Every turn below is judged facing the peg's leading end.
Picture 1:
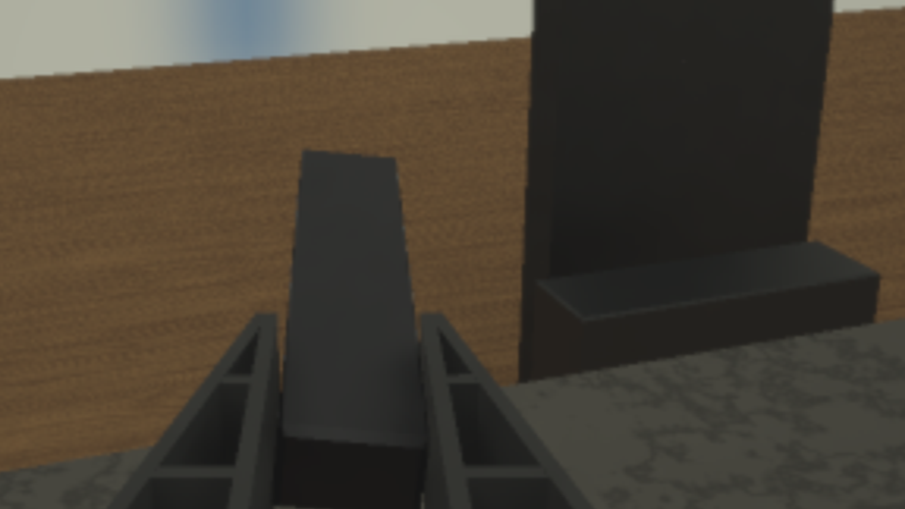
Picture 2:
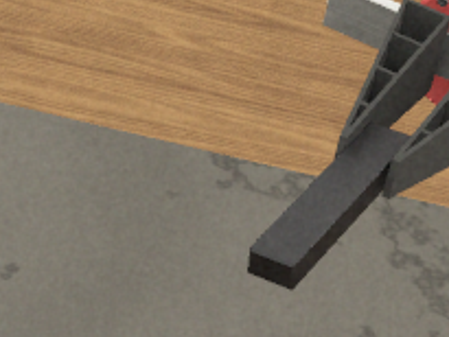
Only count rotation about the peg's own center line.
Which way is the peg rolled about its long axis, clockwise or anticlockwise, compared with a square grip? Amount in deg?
anticlockwise, 6°
